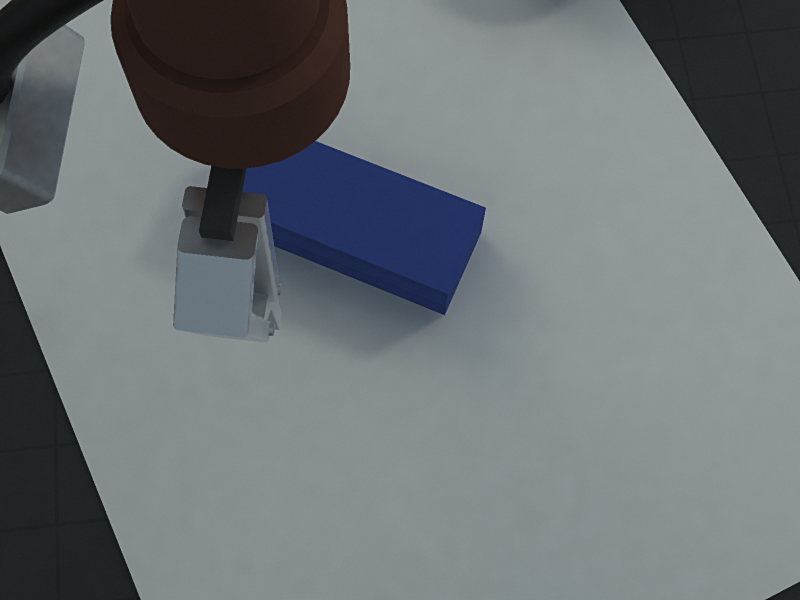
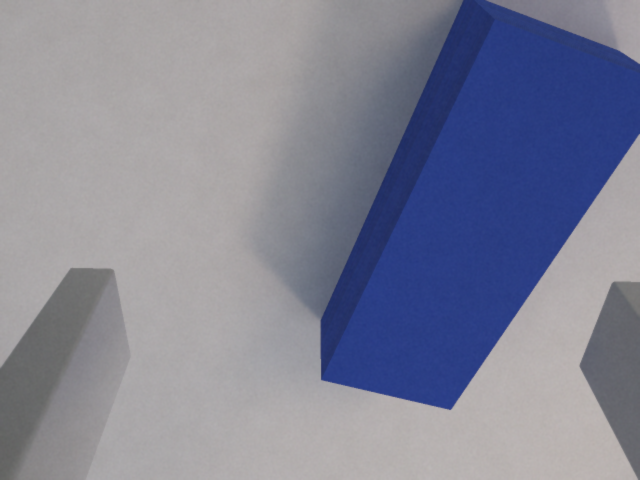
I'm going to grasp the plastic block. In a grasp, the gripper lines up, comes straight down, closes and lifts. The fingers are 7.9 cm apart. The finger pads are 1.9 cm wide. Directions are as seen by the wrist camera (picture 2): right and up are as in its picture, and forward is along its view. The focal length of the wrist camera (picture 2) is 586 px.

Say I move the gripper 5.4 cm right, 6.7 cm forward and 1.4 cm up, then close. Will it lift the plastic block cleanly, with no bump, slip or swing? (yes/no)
no

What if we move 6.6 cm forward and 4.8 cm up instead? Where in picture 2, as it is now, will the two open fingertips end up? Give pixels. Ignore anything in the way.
(202, 110) and (485, 120)
